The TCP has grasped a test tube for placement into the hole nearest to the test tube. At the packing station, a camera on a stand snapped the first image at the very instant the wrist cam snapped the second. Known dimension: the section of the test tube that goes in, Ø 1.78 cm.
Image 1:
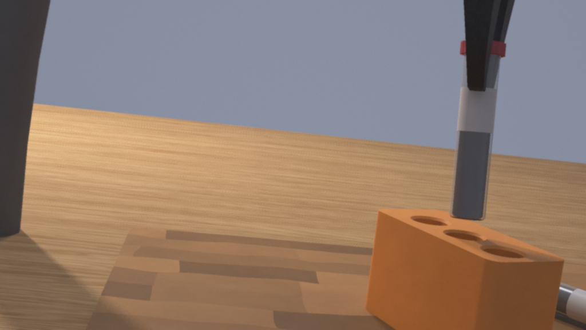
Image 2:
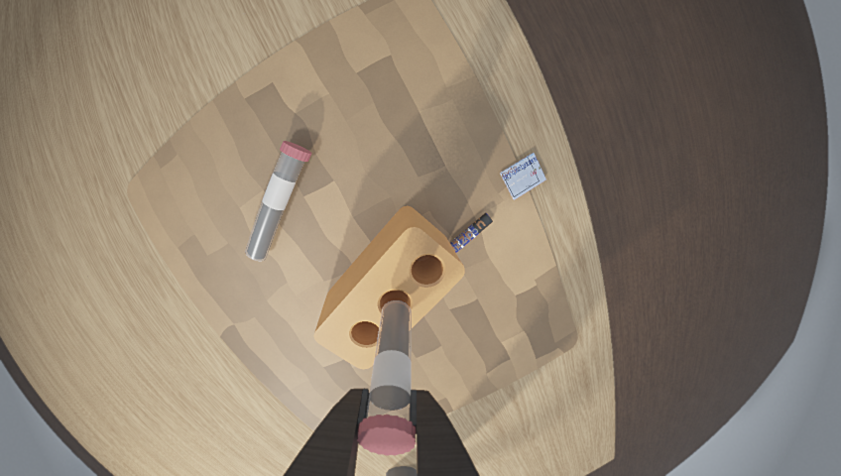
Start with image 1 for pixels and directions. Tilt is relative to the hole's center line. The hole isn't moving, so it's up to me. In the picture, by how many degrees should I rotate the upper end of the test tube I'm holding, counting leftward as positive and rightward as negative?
-3.2°
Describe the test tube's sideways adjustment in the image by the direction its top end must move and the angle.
Right, 3.2°
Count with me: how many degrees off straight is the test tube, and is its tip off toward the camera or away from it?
5.9 degrees, toward the camera.
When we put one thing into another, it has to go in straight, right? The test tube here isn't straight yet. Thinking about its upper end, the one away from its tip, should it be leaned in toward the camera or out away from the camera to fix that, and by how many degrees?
In toward the camera, 5.9 degrees.
